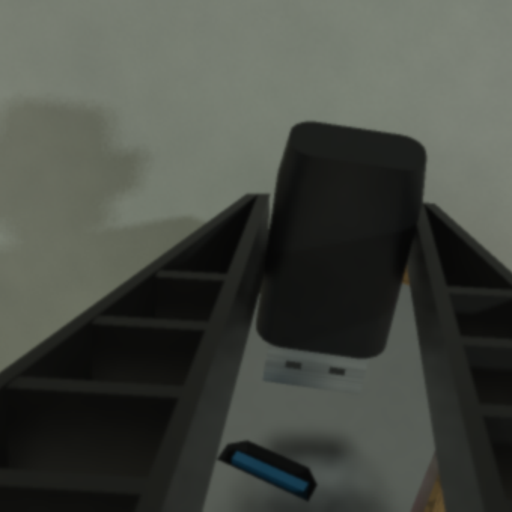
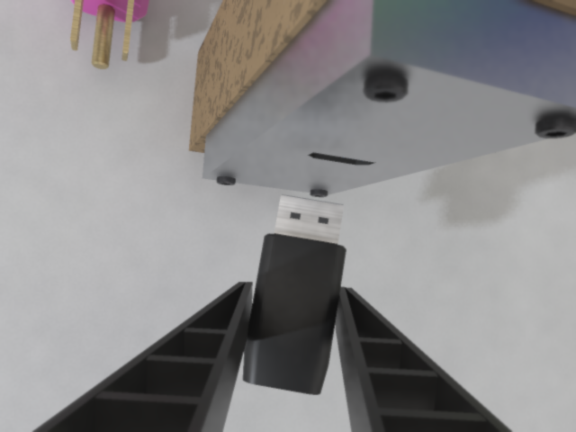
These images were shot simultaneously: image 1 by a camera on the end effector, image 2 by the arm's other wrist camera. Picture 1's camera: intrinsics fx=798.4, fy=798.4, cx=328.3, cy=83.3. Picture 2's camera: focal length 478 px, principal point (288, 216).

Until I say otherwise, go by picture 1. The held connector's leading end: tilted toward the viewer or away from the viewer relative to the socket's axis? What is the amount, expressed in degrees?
2° away

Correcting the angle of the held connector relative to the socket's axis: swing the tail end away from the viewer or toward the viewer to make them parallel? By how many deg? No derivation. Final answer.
2° away

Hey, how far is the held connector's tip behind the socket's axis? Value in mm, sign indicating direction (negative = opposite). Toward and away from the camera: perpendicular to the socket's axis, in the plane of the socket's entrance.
+9.2

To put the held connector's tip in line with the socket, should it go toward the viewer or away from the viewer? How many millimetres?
9.2 mm toward

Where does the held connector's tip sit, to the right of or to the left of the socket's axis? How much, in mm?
5.4 mm right

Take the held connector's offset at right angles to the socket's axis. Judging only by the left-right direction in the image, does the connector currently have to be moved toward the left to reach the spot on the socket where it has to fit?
Yes

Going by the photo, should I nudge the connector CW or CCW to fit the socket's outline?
Nudge it 22° CW.

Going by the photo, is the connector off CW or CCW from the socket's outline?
It's off 22° CCW.
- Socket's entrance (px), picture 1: (269, 466)
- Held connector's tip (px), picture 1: (312, 376)
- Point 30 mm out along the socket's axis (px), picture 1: (274, 298)
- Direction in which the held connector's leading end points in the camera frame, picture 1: [-0.15, 0.87, 0.48]
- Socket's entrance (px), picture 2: (340, 159)
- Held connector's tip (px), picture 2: (312, 200)
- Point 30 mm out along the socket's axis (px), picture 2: (331, 307)
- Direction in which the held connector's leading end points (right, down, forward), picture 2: [0.17, -0.98, 0.14]
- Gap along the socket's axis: 7.6 mm
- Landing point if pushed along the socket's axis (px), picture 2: (314, 167)
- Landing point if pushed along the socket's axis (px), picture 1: (309, 413)

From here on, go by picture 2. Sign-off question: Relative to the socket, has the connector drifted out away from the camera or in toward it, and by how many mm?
Out away from the camera, 9.2 mm
